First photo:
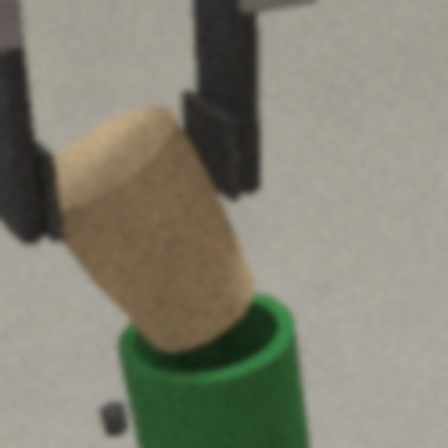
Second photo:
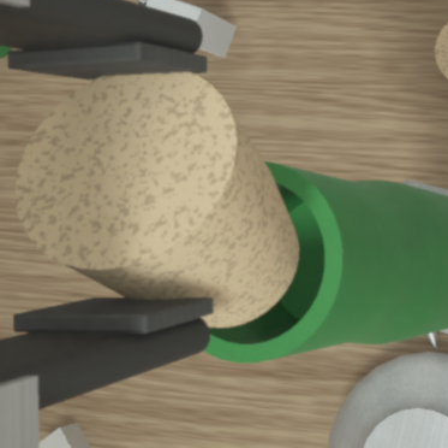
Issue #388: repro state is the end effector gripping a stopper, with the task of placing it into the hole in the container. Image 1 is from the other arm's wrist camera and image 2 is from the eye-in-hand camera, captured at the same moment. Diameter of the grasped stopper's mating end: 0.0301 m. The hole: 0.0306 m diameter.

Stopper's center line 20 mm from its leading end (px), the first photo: (153, 234)
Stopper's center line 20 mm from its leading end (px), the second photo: (184, 216)
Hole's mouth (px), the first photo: (206, 332)
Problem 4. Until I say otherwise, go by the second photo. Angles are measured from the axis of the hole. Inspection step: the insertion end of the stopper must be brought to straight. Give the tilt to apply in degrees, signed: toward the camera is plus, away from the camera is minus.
5°
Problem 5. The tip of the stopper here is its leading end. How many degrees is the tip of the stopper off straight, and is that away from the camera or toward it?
5°, away from the camera
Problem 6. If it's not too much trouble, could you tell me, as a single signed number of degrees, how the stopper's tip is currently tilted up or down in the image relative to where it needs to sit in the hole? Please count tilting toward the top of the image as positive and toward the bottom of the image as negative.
-20°
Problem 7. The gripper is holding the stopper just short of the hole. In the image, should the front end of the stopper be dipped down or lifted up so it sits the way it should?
up
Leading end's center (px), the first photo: (201, 308)
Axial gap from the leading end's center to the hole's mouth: 6.0 mm
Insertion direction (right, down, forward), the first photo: [0.13, 0.87, 0.47]
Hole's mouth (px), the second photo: (247, 260)
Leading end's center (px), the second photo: (231, 260)
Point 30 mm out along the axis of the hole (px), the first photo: (184, 202)
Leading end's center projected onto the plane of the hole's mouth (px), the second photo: (248, 260)
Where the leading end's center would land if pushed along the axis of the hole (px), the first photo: (205, 332)
